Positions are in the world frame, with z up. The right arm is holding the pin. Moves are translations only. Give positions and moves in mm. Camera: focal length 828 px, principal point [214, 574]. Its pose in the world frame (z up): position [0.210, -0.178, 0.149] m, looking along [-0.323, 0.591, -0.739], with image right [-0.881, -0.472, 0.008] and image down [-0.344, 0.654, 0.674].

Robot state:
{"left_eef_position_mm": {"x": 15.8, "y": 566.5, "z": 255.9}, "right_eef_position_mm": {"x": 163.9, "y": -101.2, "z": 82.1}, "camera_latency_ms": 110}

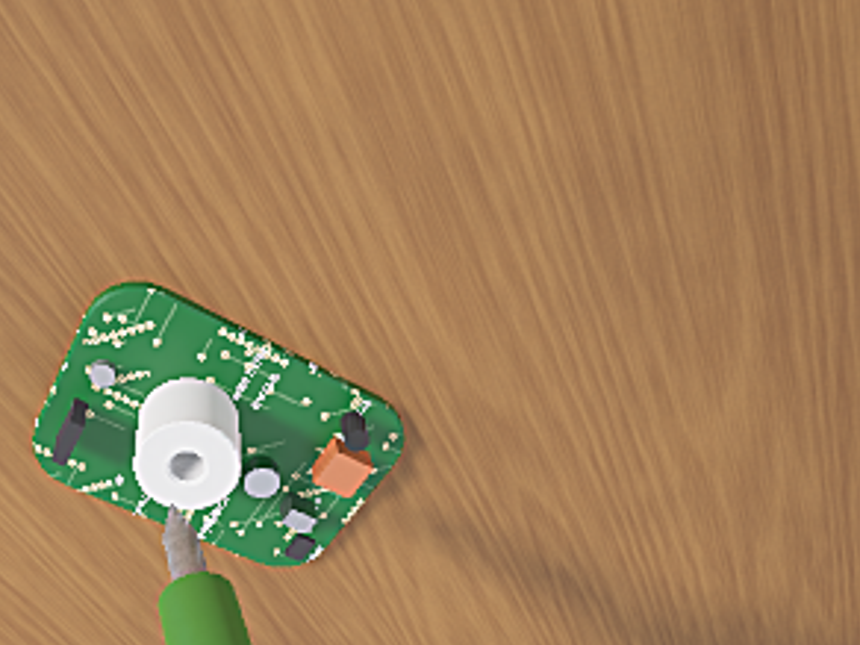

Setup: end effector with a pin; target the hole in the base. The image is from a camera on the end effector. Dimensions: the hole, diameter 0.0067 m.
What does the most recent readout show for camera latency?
110 ms
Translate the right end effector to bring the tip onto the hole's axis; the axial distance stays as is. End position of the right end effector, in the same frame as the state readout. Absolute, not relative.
{"x": 160.2, "y": -99.2, "z": 82.1}
